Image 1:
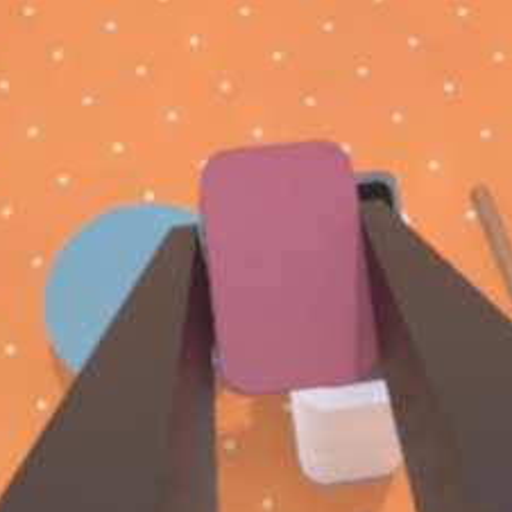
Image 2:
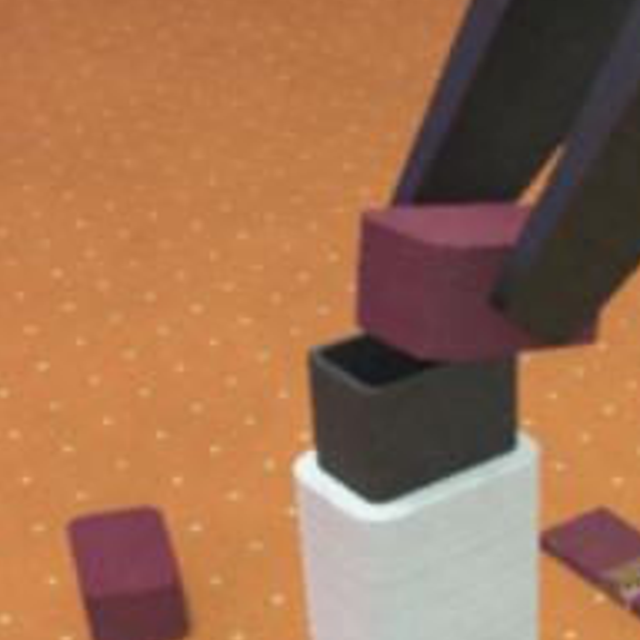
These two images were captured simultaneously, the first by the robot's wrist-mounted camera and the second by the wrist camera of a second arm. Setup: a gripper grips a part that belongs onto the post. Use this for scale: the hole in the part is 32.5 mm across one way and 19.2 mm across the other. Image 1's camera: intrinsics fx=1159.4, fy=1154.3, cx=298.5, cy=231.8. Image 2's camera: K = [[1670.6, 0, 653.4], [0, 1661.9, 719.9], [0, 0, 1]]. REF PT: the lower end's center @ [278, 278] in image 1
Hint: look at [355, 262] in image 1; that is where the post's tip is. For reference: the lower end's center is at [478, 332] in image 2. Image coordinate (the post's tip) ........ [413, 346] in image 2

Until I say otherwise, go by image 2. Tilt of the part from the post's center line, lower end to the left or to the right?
left

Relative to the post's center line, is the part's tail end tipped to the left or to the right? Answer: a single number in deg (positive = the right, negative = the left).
+6

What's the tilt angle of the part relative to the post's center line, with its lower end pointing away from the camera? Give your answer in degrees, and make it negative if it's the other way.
-11

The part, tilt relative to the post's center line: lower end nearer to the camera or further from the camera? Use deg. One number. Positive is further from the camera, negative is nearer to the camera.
-11

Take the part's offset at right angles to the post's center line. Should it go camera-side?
No.

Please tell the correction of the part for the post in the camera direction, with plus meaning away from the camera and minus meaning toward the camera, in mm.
+8.5 mm

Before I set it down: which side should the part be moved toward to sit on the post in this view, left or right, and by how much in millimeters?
Left, 10.4 millimeters

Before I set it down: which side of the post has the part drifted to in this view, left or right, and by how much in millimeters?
Right, 10.4 millimeters
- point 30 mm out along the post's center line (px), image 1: [361, 192]
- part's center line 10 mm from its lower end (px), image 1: [284, 270]
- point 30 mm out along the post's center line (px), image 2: [405, 166]
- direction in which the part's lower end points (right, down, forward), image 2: [-0.14, 0.87, 0.47]
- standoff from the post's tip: 6.7 mm
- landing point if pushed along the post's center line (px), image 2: [479, 370]
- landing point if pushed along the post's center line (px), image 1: [280, 291]

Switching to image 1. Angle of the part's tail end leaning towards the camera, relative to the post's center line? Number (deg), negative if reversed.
+11

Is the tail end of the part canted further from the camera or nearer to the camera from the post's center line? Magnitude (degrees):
11 degrees nearer

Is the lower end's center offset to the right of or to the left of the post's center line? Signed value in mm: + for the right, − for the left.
-12.4

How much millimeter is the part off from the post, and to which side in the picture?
12.4 mm to the left
